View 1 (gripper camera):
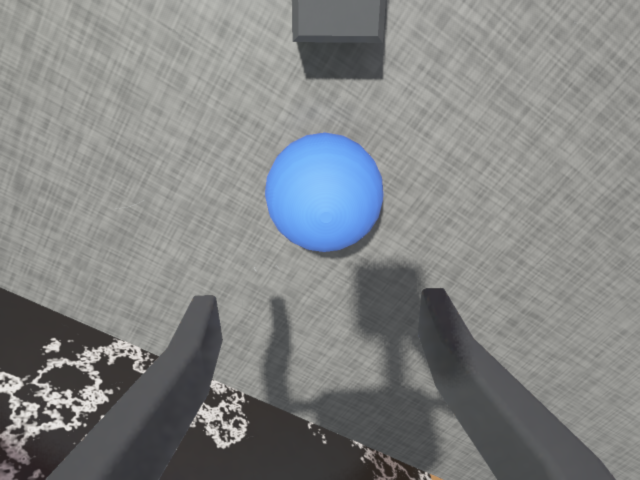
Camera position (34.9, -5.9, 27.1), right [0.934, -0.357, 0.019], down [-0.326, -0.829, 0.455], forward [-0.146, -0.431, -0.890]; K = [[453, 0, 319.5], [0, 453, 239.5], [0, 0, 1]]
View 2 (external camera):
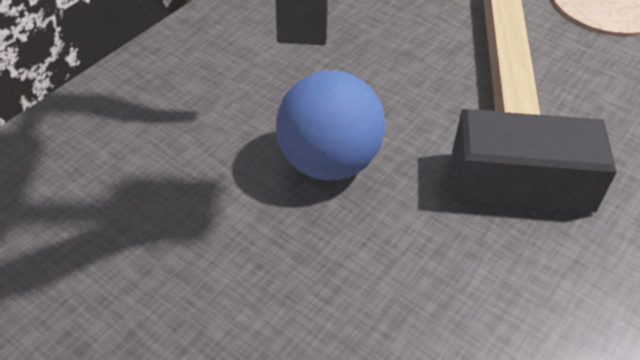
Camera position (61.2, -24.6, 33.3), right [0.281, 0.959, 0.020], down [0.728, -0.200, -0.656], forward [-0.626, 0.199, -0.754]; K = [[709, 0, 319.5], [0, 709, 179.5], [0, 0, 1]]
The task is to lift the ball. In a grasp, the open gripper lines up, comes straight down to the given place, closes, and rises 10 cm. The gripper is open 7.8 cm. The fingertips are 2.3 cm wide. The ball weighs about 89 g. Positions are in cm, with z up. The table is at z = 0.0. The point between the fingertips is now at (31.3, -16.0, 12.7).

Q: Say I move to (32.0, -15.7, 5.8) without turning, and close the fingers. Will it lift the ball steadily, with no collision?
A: No.

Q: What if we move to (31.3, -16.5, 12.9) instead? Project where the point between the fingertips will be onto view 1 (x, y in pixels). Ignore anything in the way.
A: (324, 329)

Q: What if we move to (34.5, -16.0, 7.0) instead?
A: (377, 227)

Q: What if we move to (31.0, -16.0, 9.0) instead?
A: (311, 270)

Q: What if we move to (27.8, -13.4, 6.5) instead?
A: (231, 222)

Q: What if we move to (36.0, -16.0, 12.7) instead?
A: (436, 278)

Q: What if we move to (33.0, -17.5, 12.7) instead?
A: (371, 333)

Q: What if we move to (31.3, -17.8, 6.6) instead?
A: (330, 273)

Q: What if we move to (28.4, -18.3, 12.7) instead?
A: (273, 379)
